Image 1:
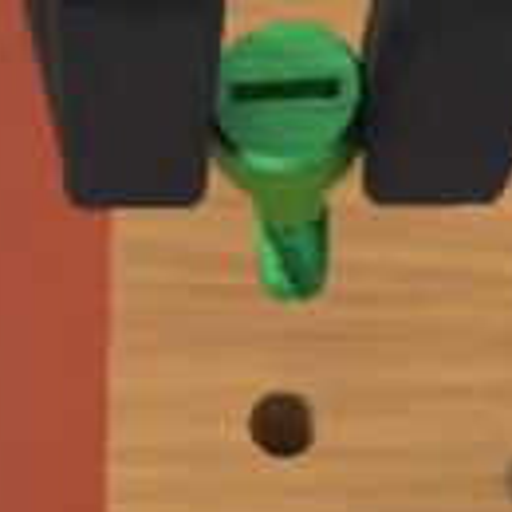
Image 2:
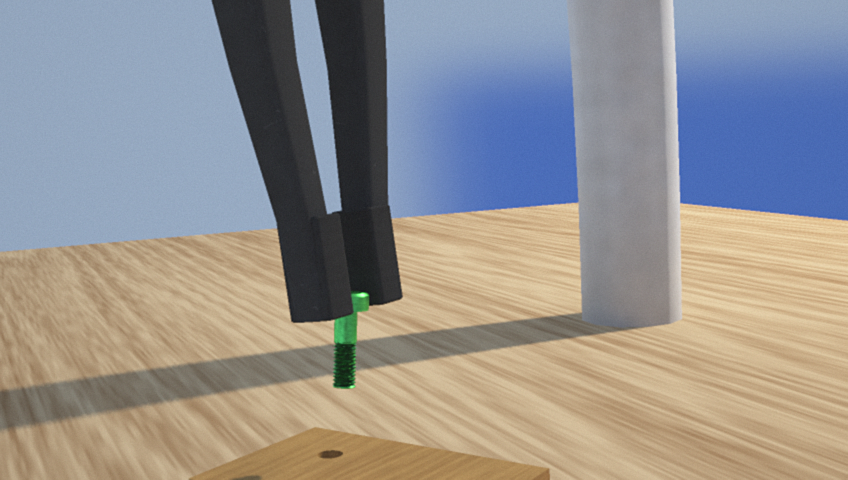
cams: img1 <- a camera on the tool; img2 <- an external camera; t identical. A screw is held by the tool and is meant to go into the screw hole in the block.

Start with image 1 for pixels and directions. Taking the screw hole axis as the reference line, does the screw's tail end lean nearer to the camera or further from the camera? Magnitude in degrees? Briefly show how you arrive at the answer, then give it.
Bottom at (293, 272)
20 mm back along its center line: (286, 125)
If it were straight, that would be at (321, 124)
The difference has a component of 6.4 px nearer to the camera
At about 12.84 px/mm, that's 6.4 / 12.84 = 0.5 mm
Its tail end leans asin(0.5 / 20) = 1° that way, so its bottom points further from the camera
=> 1 deg nearer

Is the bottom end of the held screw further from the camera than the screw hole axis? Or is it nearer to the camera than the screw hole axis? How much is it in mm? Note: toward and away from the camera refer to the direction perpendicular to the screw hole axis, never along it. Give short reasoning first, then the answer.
Image 1: bottom at (293, 272), screw hole at (283, 424)
Image 2: bottom at (344, 387), screw hole at (330, 454)
Let g be the gap along the axis, d the offset away from image 1's camera, and s the offset to the right in image 1
s ≈ -1.8 mm
In image 1 it looks 12.1 mm out along the axis: 0.43 g + 0.9 d + 0.01 s = 12.1
In image 2 it looks 16.4 mm out along the axis: 0.95 g - 0.24 d - 0.19 s = 16.4
Solving: g = 18.1 mm, d = 4.8 mm
=> 4.8 mm further

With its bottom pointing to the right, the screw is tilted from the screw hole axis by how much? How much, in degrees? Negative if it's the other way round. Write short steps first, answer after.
Bottom at (293, 272)
20 mm back along its center line: (286, 125)
If it were straight, that would be at (321, 124)
The difference has a component of 33.4 px to the left
At about 13.83 px/mm, that's 33.4 / 13.83 = 2.4 mm
Its tail end leans asin(2.4 / 20) = 7° that way, so its bottom points to the right
=> +7
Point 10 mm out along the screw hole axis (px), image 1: (294, 374)
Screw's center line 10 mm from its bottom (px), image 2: (345, 347)
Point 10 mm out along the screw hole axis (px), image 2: (328, 416)
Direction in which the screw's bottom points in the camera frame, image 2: [-0.03, 1.00, 0.02]
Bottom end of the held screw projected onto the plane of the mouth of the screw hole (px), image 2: (347, 456)
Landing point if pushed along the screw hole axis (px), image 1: (274, 374)

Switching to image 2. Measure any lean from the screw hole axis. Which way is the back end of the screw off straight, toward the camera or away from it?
Away from the camera, by 6°.
